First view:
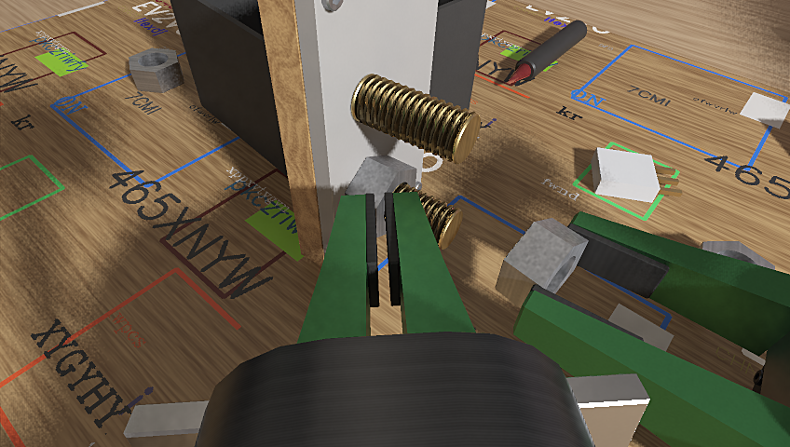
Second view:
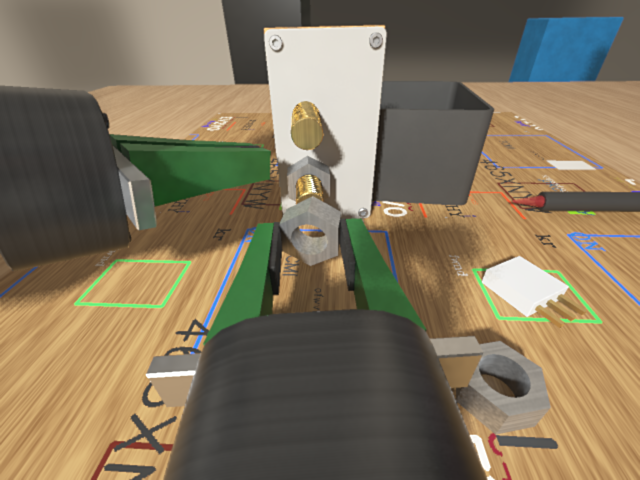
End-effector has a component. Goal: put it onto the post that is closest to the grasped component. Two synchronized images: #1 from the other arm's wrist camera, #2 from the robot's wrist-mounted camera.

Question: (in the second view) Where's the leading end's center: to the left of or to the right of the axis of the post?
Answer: right
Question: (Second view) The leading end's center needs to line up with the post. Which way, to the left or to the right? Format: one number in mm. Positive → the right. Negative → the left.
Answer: -1.5
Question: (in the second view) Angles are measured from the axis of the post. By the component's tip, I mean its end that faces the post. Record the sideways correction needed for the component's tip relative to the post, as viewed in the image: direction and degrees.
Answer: Left, 12°
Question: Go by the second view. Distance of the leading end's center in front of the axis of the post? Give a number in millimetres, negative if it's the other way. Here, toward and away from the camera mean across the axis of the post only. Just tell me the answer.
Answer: +3.8
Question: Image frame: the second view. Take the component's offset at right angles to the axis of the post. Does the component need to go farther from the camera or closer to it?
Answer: Farther from the camera, by 3.8 mm.
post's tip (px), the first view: (452, 230)
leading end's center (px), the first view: (522, 252)
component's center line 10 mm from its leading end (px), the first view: (549, 270)
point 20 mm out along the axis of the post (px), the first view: (505, 256)
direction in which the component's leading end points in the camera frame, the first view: [-0.70, -0.54, 0.47]
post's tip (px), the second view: (310, 205)
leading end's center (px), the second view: (314, 223)
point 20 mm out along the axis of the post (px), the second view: (311, 225)
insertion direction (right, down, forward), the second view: [-0.05, -0.58, 0.81]
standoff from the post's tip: 24.6 mm
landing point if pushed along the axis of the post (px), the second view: (312, 199)
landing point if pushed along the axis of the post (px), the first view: (455, 220)
